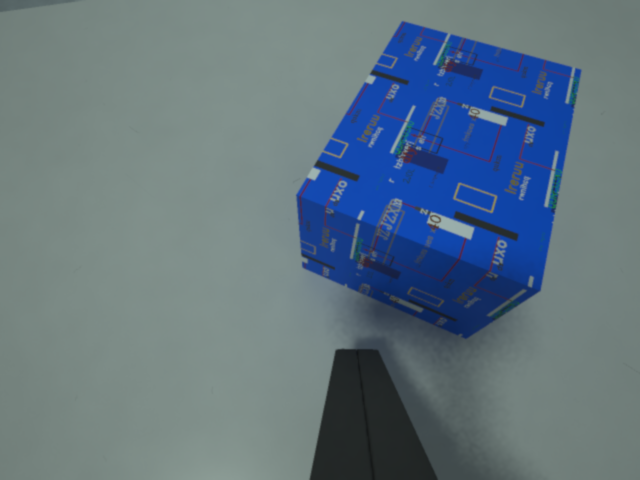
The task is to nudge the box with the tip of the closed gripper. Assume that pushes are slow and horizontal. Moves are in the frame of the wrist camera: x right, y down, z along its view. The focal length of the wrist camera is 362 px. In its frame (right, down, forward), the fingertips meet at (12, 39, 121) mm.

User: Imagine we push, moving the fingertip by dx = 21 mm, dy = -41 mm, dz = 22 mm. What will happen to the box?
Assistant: It slides along with almost no turn.

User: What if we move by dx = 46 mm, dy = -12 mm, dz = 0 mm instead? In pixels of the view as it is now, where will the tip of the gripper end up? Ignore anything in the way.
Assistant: (493, 322)

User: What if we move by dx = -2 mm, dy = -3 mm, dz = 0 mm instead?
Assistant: (349, 349)

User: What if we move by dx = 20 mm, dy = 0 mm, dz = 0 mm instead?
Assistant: (415, 357)

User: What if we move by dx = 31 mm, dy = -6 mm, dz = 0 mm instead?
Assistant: (448, 340)

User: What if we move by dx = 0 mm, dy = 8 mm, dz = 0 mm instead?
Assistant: (355, 381)

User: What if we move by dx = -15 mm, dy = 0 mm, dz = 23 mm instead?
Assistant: (312, 338)
